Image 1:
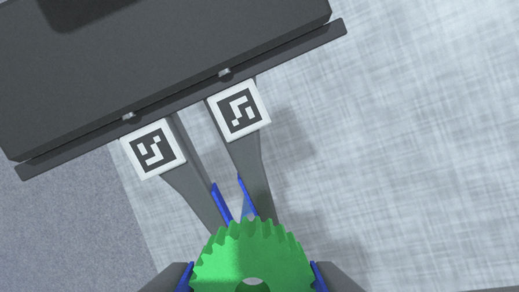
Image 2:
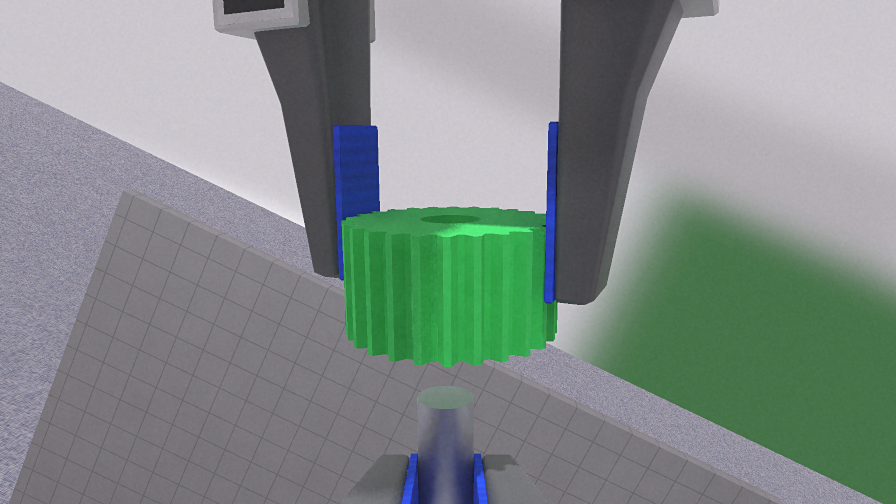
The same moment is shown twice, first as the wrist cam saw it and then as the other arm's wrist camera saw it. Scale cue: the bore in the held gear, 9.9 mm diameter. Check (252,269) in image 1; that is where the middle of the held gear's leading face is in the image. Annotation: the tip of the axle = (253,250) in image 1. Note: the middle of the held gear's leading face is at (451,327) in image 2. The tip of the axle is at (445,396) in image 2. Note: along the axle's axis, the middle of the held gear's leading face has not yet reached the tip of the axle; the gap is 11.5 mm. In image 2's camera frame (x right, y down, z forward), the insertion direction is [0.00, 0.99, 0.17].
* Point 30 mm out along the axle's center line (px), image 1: (253,289)
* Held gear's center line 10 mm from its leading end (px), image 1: (252,282)
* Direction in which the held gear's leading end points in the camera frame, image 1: [-0.01, -0.02, 1.00]
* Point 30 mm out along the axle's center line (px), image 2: (445,219)
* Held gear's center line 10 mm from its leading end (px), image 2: (450,269)
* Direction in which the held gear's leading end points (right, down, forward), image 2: [0.01, 0.98, 0.19]
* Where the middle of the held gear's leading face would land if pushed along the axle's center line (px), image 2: (451,392)
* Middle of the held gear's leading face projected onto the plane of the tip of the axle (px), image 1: (252,257)

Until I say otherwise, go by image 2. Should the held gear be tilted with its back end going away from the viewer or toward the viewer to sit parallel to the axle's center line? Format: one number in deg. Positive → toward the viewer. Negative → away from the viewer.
-1

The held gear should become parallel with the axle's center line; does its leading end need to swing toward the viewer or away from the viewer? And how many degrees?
Toward, 1°

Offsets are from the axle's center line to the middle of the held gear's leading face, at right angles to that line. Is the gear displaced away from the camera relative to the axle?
Yes

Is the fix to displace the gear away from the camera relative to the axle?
No

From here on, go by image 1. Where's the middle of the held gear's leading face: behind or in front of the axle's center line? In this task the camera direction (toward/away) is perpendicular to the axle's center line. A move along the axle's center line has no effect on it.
Behind
